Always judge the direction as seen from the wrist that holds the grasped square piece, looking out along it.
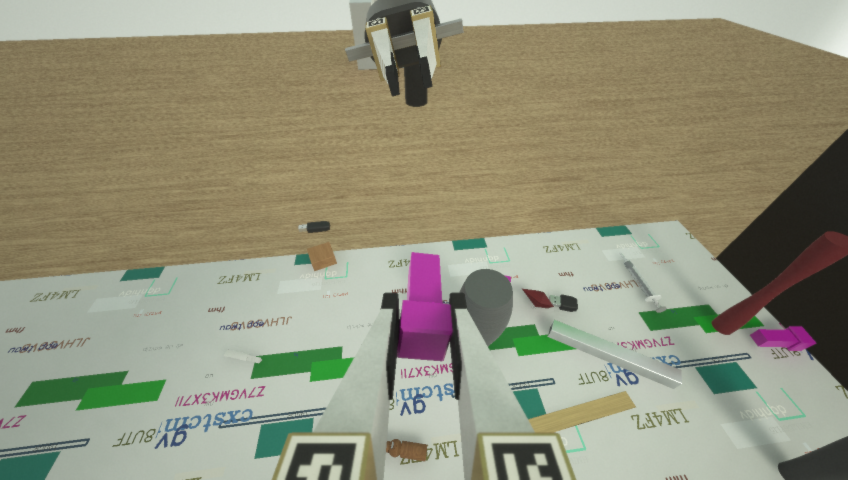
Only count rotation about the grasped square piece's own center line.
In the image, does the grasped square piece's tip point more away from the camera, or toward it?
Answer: away
